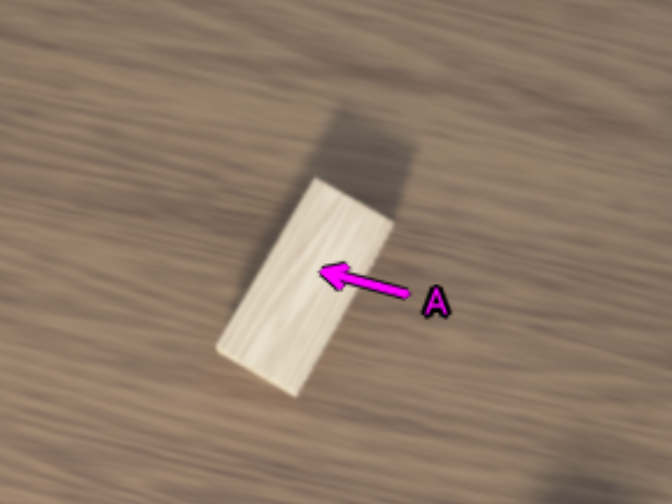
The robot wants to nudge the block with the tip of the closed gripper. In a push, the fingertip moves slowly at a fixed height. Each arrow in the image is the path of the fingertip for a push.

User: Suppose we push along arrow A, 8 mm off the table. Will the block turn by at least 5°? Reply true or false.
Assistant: true
